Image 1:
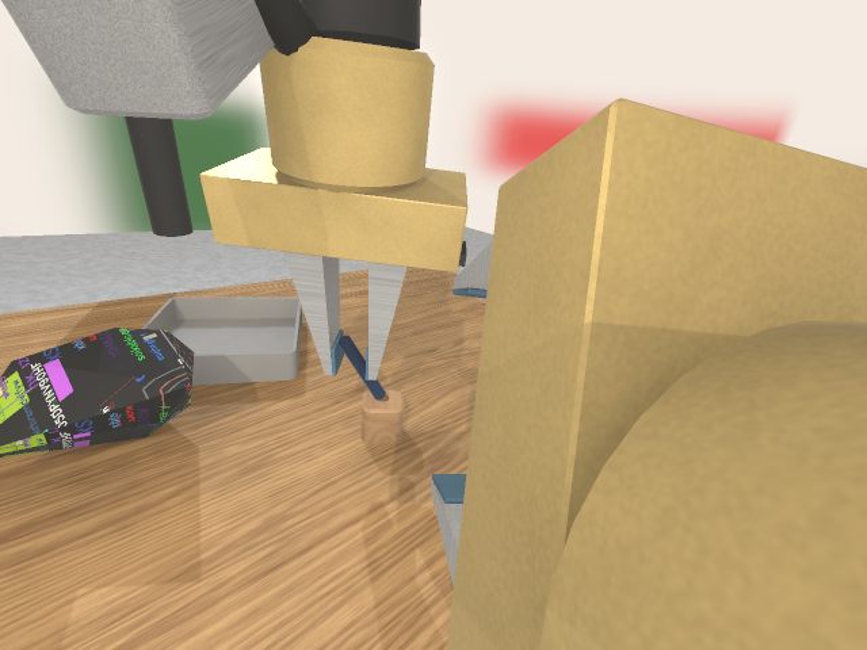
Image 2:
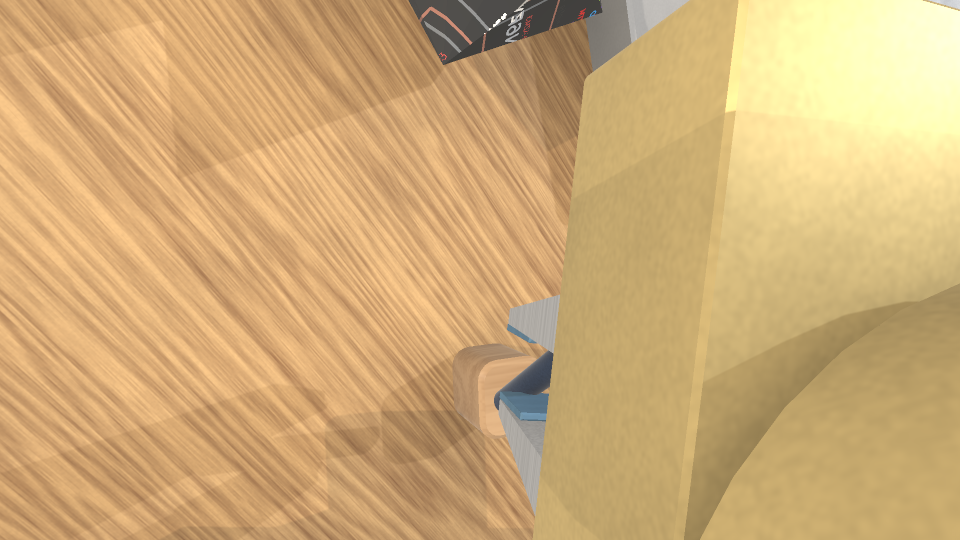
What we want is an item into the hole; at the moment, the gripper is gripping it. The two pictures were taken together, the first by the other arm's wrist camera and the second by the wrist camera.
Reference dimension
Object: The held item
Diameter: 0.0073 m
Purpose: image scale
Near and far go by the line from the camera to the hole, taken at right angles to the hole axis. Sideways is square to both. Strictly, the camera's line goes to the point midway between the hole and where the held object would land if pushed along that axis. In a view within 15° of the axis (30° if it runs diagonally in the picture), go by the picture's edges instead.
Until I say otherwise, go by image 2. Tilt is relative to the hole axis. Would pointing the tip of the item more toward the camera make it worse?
No

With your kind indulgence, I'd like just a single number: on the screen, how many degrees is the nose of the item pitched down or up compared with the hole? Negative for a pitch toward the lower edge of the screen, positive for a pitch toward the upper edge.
-23°

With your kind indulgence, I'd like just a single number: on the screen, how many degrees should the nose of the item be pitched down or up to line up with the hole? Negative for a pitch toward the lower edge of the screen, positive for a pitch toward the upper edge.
+23°

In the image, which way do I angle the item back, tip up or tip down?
Tip up

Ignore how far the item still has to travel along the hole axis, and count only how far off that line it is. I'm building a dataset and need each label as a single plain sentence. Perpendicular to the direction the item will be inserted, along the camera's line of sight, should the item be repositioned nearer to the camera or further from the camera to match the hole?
It should be repositioned further from the camera.

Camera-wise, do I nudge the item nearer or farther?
farther

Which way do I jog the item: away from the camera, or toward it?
away
